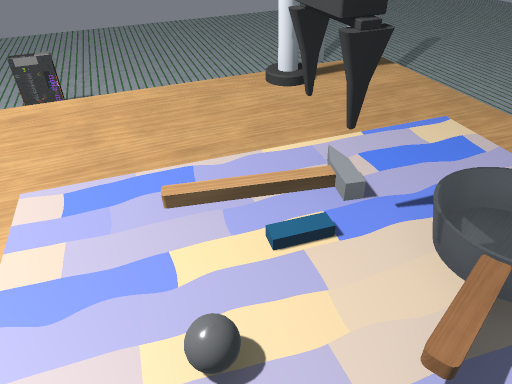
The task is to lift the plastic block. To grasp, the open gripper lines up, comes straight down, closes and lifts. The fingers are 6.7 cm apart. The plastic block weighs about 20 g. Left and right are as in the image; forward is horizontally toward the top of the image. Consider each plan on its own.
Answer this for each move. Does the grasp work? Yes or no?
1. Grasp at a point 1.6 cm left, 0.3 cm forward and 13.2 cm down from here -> Yes
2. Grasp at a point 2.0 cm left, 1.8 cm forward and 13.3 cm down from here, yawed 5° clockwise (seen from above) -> Yes
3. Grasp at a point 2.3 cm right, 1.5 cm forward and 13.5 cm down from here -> No
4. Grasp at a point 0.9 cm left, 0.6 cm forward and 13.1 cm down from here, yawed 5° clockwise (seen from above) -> Yes
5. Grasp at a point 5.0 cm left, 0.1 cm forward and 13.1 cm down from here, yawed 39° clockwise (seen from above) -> No
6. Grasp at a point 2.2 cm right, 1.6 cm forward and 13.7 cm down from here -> No
